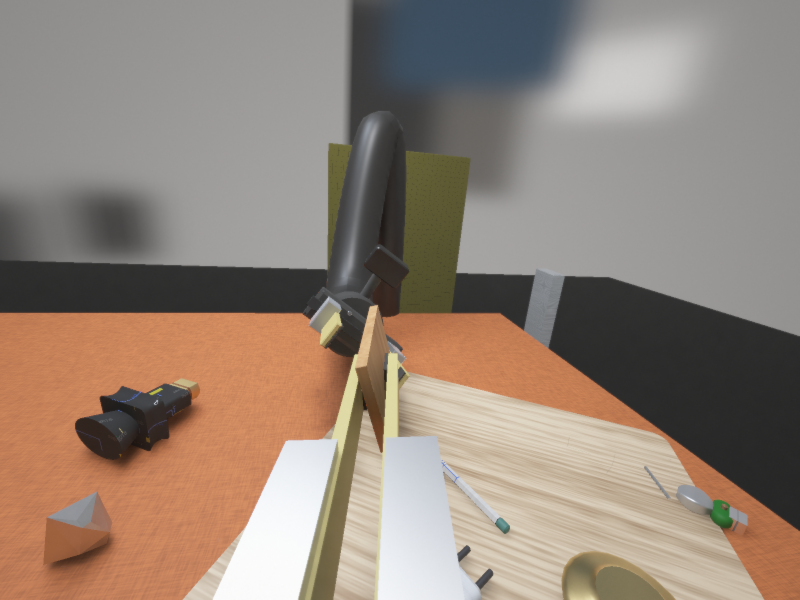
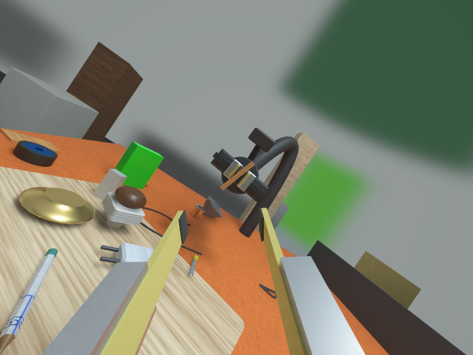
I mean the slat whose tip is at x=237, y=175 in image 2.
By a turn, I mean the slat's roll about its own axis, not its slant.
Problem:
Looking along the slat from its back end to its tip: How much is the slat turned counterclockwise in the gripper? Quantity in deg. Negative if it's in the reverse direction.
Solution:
+11

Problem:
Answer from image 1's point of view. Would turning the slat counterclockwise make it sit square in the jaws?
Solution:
No
